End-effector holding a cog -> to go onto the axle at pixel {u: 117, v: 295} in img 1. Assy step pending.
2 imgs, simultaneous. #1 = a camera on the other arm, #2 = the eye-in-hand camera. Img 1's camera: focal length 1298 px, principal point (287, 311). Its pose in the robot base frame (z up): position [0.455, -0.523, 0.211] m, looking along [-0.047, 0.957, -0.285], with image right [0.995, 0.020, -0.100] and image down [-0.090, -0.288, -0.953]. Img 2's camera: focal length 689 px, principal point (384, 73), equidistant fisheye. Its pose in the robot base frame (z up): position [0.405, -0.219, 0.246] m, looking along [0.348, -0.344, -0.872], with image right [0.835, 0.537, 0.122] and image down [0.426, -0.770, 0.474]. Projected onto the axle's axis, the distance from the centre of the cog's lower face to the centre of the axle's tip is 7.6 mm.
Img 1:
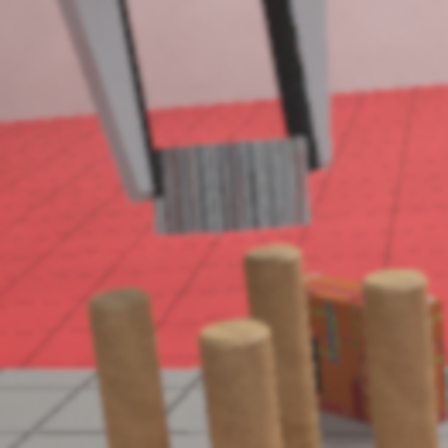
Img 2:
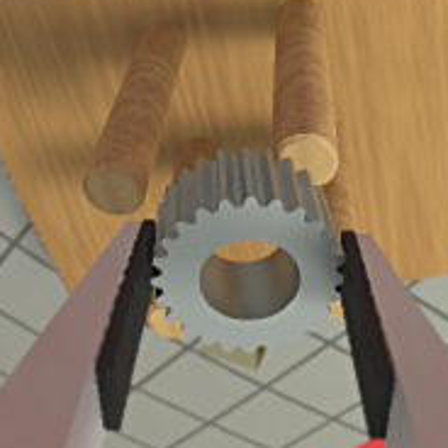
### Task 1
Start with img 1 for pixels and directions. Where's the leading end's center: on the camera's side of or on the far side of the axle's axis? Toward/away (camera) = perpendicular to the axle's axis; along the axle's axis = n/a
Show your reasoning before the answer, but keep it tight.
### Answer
Img 1: leading end at (233, 229), axle at (117, 295)
Img 2: leading end at (243, 225), axle at (112, 193)
Let g be the gap along the axis, d the offset away from img 1's camera, and s the offset to the right in img 1
s ≈ 22.3 mm
In img 1 it looks 9.2 mm out along the axis: 0.97 g + 0.26 d - 0.01 s = 9.2
In img 2 it looks -1.9 mm out along the axis: 0.65 g - 0.76 d - 0.02 s = -1.9
Solving: g = 7.5 mm, d = 8.3 mm
Answer: far side
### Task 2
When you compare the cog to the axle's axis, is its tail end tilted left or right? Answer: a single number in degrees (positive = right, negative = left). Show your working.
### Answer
Leading end at (233, 229)
10 mm back along its center line: (229, 174)
If it were straight, that would be at (227, 175)
The difference has a component of 2.5 px right
At about 5.46 px/mm, that's 2.5 / 5.46 = 0.5 mm
Its tail end leans asin(0.5 / 10) = 3° that way, so its leading end points left
Answer: 3
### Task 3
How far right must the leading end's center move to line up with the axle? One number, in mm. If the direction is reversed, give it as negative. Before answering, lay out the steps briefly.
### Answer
Leading end at (233, 229), axle at (117, 295)
Gap along the axis ≈ 7.6 mm
Pushed straight on, it lands at (237, 268)
Its miss has a component of 122.5 px right
Scale that way ≈ 5.49 px/mm
Offset = 122.5 / 5.49 = 22.3 mm
Answer: -22.3
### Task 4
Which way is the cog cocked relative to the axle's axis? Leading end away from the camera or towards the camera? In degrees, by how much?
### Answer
towards, 10°
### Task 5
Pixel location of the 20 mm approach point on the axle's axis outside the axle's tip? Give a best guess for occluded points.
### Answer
(102, 185)
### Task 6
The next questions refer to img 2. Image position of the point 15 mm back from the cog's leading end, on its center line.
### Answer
(249, 279)
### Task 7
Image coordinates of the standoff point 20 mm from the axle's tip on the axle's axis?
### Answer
(88, 273)
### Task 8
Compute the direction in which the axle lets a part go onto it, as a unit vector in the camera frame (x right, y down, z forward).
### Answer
[-0.12, -0.47, 0.87]
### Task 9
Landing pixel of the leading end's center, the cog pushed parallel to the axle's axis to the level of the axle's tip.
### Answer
(245, 196)
